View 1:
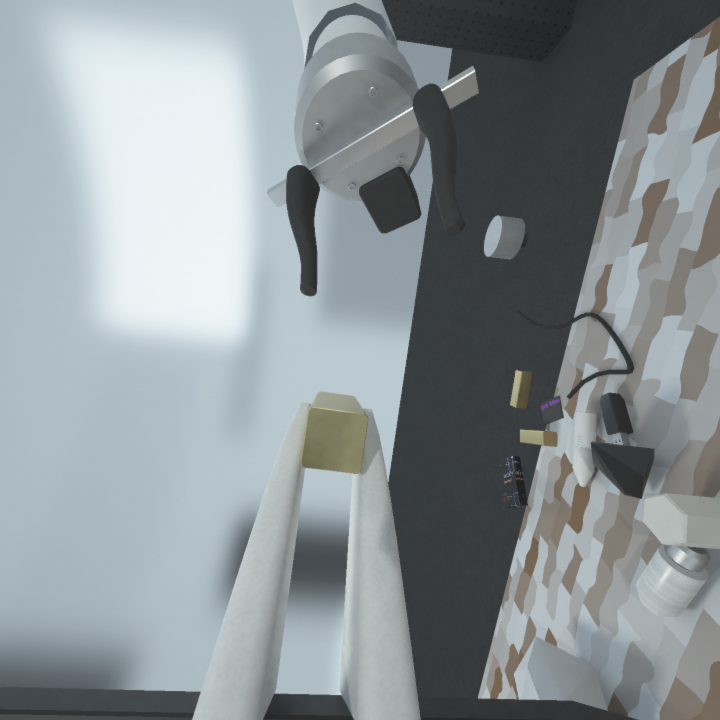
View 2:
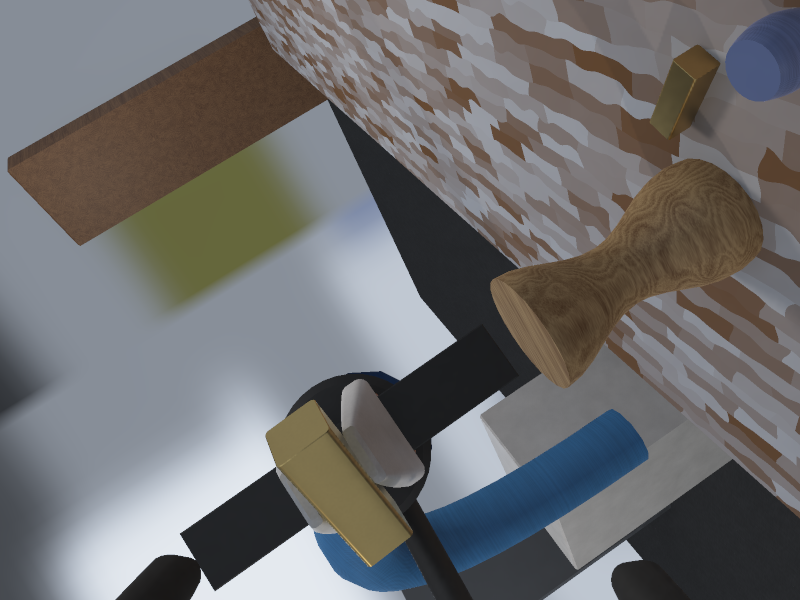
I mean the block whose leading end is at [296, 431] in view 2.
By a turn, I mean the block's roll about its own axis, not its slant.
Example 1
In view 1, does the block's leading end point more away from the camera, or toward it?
away
